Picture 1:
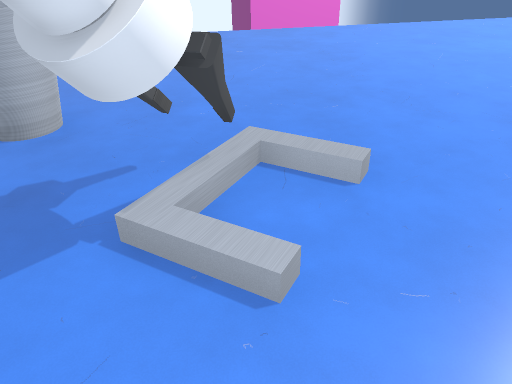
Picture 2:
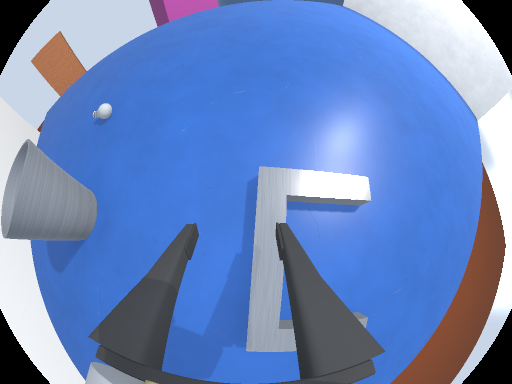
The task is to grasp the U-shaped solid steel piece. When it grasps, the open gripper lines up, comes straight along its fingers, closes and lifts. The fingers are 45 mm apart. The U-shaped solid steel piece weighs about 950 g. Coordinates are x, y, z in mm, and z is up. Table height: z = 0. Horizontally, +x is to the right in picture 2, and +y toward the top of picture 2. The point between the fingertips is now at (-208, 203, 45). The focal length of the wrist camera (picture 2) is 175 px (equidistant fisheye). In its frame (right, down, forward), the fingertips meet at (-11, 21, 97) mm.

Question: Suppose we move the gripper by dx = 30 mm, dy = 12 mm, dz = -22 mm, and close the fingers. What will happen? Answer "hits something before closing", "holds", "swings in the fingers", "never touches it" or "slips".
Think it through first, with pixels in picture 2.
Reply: Open fingertips: (250, 215) and (312, 213)
Their height above the table: 23 mm
Way in: clear.
Between the pads: nothing. They close 2 mm to the side of it.
Answer: never touches it
